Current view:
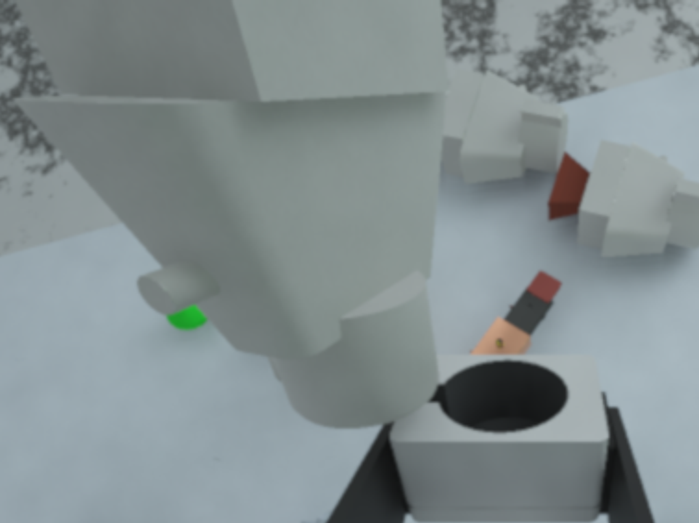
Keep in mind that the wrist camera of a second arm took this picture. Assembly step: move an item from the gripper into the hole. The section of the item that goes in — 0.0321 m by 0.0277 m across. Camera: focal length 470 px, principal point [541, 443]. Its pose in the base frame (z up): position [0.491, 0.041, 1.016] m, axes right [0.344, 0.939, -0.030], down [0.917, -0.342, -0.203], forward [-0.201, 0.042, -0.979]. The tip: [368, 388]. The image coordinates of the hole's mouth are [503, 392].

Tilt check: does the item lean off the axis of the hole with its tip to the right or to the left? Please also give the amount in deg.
left, 1°

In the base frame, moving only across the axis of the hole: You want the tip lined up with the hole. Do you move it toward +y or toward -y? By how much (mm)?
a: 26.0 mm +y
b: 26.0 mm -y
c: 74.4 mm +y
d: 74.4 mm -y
a

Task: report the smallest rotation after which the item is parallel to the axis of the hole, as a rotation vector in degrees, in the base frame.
[1, 2, 0]

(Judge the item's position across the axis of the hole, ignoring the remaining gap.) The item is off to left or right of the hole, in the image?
Left

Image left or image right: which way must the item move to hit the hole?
Image right

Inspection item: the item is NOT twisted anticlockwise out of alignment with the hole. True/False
True

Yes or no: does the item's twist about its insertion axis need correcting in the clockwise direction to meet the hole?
No

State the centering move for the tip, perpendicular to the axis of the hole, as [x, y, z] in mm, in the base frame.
[3.2, 26.0, -5.4]

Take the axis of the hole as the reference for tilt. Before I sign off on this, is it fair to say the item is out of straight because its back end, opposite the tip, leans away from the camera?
Yes

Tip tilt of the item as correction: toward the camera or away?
As correction, the tip should be tilted 2° away from the camera.
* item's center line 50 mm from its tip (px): [284, 58]
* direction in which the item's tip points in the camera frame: [-0.01, 0.79, 0.62]
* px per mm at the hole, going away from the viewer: 2.7
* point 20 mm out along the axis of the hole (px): [498, 303]
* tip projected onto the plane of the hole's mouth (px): [375, 413]
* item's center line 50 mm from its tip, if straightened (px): [274, 57]
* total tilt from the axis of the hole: 2°
